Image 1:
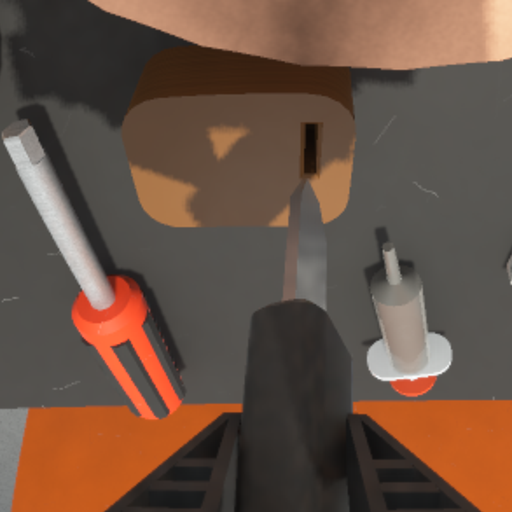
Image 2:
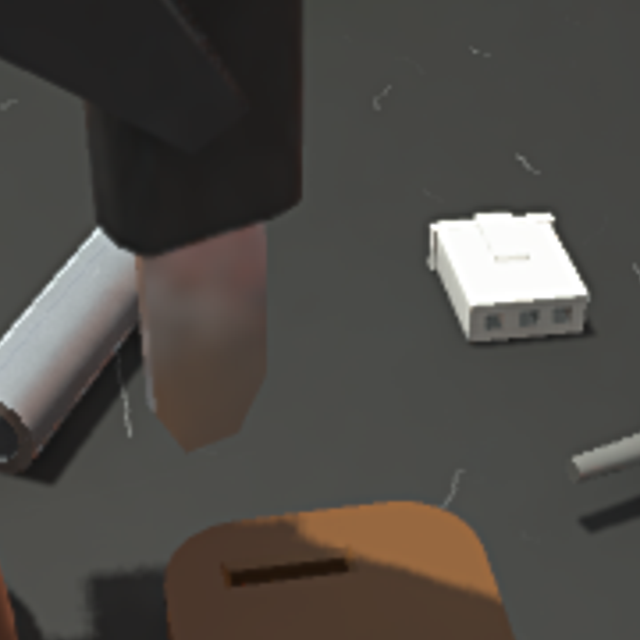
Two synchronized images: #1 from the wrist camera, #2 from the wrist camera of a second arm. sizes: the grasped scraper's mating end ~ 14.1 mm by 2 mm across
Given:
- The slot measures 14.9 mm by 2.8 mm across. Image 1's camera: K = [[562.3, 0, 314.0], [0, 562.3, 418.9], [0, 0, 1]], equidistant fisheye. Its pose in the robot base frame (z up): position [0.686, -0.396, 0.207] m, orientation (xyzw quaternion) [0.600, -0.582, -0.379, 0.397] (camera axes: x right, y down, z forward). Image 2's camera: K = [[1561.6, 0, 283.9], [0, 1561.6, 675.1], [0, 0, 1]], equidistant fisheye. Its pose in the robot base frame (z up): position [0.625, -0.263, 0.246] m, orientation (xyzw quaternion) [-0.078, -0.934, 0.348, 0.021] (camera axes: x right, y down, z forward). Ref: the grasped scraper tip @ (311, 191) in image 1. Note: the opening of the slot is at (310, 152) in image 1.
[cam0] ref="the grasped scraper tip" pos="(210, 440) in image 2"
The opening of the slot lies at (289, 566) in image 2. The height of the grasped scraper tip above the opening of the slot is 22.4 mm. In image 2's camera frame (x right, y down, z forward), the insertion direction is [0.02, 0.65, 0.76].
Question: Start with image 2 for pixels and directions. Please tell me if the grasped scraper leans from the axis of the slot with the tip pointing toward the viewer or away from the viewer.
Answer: Away

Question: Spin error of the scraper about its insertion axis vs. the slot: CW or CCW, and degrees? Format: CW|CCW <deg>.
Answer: CCW 20

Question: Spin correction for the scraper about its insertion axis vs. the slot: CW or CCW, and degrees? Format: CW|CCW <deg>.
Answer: CW 20

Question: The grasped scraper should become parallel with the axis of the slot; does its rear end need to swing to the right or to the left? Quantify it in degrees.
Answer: Left, 1°

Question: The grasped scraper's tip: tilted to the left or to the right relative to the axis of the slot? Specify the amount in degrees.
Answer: Left, 1°

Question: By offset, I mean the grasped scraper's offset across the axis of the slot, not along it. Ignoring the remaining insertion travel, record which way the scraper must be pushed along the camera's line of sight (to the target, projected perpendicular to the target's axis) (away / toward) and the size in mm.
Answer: Away, 1.3 mm

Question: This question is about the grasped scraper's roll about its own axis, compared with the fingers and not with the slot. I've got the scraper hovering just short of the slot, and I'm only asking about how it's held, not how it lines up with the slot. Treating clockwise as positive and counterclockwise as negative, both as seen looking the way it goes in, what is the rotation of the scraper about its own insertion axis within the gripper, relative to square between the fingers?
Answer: -20°

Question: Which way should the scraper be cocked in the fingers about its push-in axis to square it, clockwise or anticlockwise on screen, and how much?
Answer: clockwise, 20°

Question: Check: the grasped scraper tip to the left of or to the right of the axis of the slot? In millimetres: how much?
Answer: Left, 8.8 mm
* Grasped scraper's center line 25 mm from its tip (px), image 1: (306, 300)
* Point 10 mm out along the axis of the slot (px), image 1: (310, 181)
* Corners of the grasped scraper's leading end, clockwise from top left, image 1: (302, 179), (307, 177), (319, 202), (314, 203)
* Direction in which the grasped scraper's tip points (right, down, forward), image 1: [0.03, -0.92, 0.39]
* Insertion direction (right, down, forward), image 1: [-0.01, -0.92, 0.40]
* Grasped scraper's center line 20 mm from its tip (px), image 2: (203, 302)
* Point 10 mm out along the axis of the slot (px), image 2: (288, 508)
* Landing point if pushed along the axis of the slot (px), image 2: (219, 577)
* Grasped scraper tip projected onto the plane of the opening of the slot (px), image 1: (310, 120)
